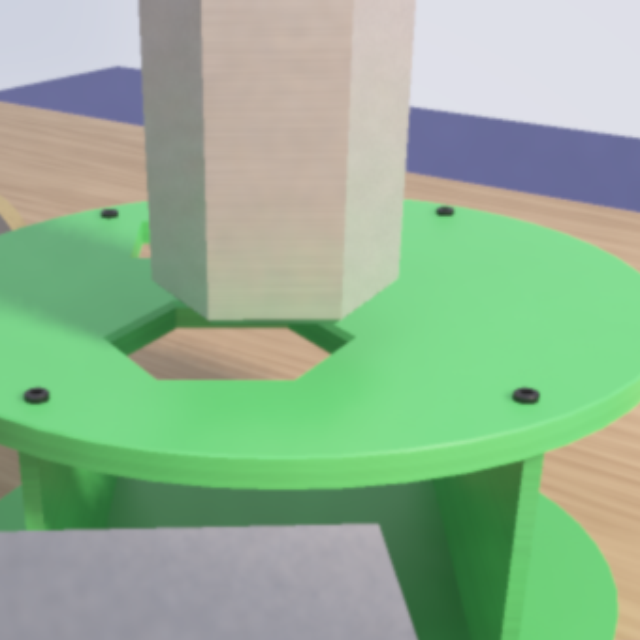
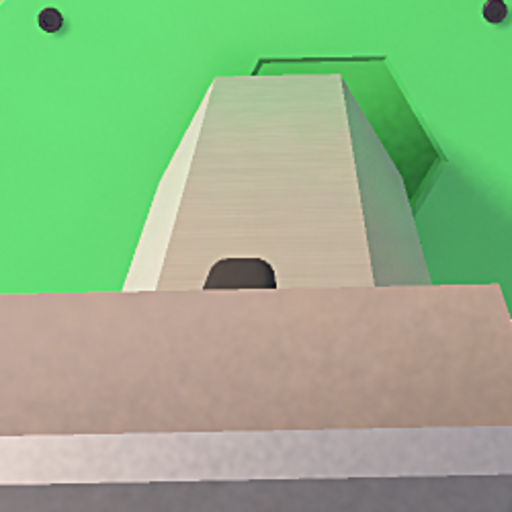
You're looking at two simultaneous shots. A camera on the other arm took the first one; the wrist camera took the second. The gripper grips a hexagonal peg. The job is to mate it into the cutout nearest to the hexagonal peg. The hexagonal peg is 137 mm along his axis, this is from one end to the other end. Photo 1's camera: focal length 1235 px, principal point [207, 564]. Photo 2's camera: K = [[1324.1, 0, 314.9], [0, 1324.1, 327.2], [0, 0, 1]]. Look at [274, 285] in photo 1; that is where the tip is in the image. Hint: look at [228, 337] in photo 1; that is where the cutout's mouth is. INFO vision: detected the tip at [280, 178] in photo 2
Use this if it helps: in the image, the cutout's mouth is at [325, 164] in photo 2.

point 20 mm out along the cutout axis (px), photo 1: [227, 223]
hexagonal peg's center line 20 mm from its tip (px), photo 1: [275, 166]
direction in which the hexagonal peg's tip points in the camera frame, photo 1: [0.02, 0.84, 0.54]
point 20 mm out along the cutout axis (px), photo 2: [327, 199]
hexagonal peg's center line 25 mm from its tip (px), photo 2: [279, 222]
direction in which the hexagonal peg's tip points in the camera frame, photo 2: [-0.01, -0.38, 0.93]
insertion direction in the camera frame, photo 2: [-0.01, -0.40, 0.91]
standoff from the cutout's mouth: 9 mm
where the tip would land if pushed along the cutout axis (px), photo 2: [281, 162]
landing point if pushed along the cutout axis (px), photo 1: [273, 338]

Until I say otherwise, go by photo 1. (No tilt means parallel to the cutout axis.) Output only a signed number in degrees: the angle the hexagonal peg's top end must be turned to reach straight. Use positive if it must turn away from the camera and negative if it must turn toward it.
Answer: 2

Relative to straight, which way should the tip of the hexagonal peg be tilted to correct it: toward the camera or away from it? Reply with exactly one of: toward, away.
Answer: toward
